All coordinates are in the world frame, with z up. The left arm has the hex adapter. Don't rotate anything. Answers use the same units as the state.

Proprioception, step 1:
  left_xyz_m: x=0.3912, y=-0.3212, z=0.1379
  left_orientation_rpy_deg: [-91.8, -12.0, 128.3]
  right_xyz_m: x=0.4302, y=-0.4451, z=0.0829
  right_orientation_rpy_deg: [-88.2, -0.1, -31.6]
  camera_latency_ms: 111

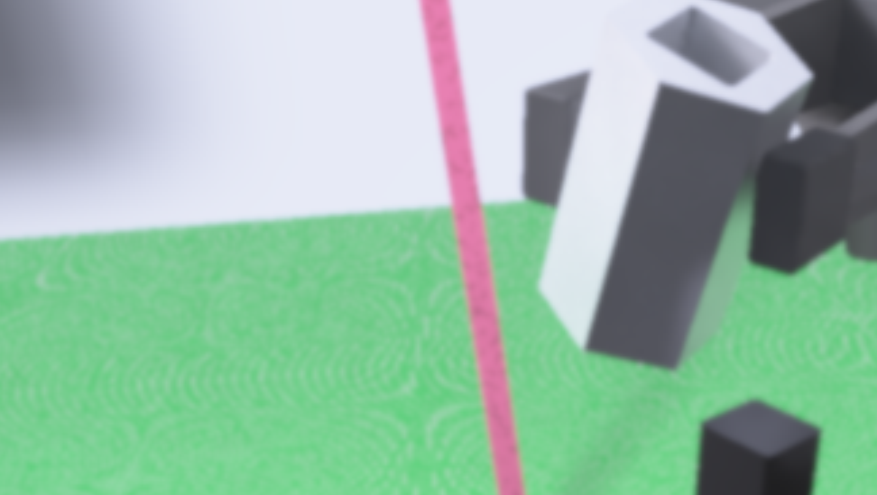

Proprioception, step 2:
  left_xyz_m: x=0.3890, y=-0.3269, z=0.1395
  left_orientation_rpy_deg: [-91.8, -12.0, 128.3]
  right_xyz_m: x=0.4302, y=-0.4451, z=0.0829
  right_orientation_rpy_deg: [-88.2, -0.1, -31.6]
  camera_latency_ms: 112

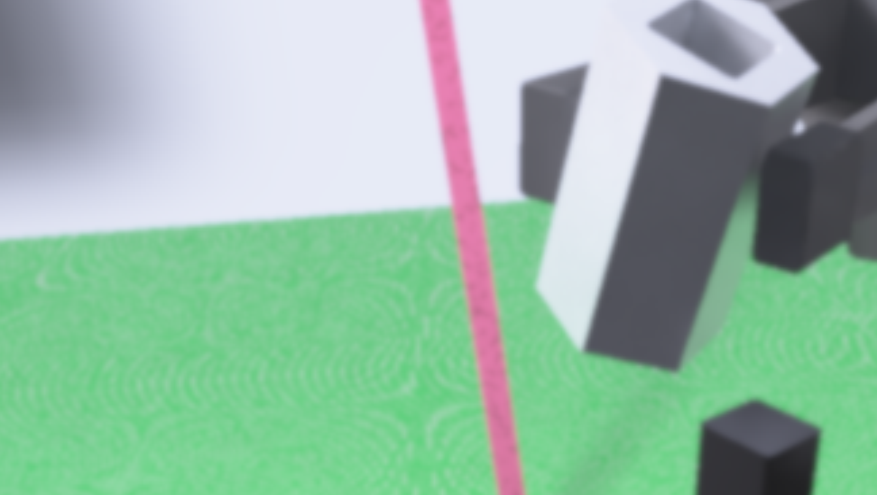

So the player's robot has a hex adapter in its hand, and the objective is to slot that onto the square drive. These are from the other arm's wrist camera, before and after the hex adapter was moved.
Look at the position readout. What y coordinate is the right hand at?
-0.4451
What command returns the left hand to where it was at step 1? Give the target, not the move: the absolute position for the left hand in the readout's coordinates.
x=0.3912, y=-0.3212, z=0.1379
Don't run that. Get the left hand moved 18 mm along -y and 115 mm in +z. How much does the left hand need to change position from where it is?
x=0.0000, y=-0.0180, z=0.1150
